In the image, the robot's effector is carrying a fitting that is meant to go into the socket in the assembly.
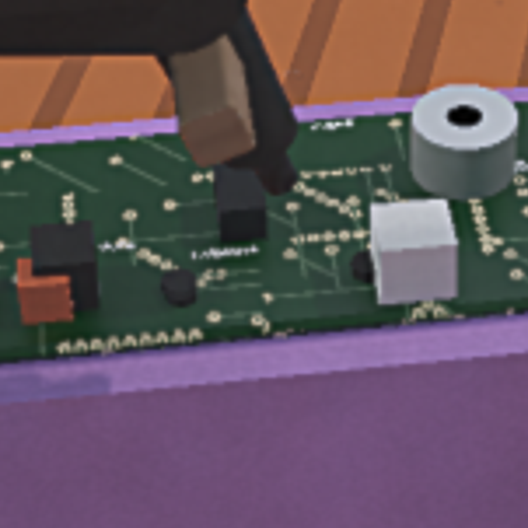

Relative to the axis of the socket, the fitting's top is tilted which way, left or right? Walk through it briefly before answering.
Bottom at [281, 182]
10 mm back along its center line: [243, 110]
If it were straight, that would be at [278, 100]
The difference has a component of 35.3 px left
At about 10.53 px/mm, that's 35.3 / 10.53 = 3.4 mm
Its top leans asin(3.4 / 10) = 20° that way, so its bottom points right
=> left
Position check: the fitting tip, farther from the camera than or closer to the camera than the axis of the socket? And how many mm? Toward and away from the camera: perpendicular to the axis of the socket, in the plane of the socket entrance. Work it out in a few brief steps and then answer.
Bottom at [281, 182], socket at [464, 116]
Gap along the axis ≈ 12.0 mm
Pushed straight in, it lands at [285, 275]
Its miss has a component of 157.8 px closer to the camera
Scale that way ≈ 5.92 px/mm
Offset = 157.8 / 5.92 = 26.7 mm
=> closer, 26.7 mm
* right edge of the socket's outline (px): [483, 116]
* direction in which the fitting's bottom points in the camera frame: [0.34, 0.63, 0.69]
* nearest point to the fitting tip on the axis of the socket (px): [467, 26]
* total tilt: 20 degrees
